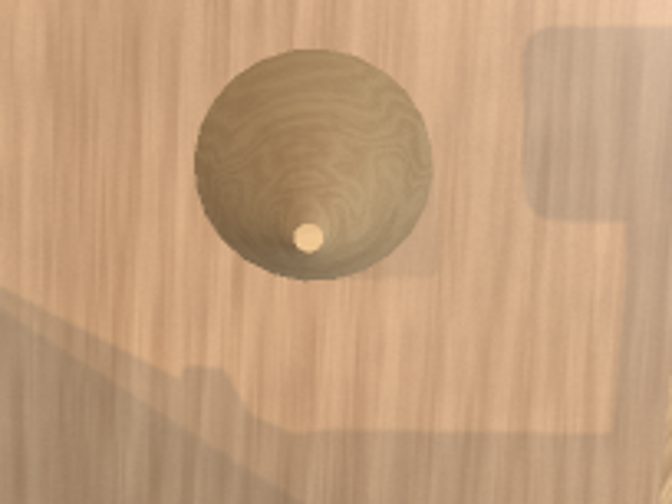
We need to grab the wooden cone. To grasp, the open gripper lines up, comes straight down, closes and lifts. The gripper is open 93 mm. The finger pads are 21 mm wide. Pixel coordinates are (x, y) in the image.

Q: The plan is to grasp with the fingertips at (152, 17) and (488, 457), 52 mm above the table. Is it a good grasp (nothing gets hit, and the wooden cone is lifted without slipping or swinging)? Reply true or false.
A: false
